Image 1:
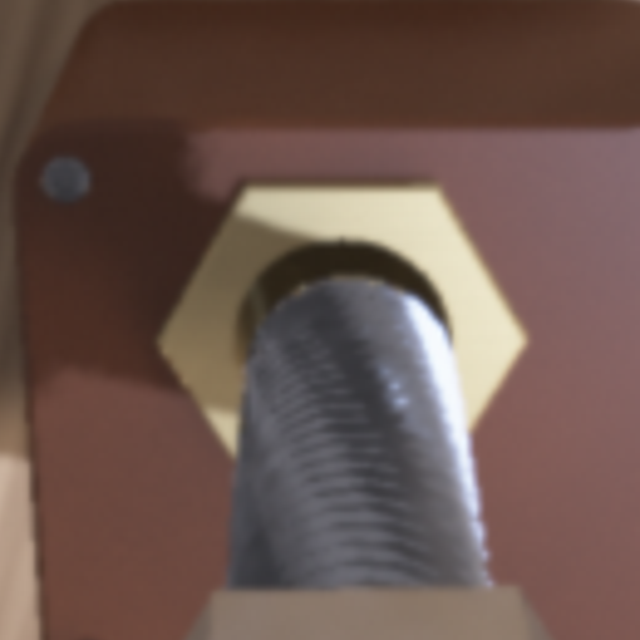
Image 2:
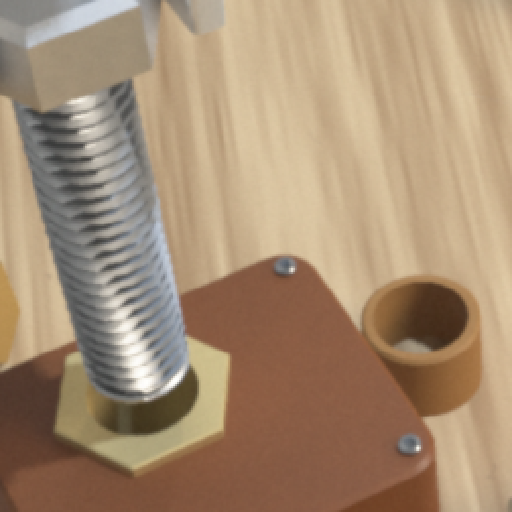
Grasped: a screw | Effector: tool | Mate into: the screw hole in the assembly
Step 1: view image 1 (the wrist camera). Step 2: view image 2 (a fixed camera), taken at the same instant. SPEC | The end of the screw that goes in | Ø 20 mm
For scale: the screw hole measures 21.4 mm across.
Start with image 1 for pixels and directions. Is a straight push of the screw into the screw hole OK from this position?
Yes. It's lined up and straight, so slide it straight in.
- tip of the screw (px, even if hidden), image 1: [347, 373]
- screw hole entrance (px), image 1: [343, 342]
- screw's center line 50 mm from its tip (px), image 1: [358, 606]
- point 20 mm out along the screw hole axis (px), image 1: [346, 417]
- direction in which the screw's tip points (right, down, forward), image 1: [-0.06, -0.36, 0.93]
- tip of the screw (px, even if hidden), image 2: [137, 363]
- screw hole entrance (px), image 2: [142, 391]
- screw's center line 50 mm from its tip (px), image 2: [90, 169]
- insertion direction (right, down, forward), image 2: [0.05, 0.58, 0.81]
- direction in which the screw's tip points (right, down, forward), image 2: [0.05, 0.58, 0.81]
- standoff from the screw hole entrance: 8.1 mm
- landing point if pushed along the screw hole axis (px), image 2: [144, 391]
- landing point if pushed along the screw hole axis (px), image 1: [346, 344]
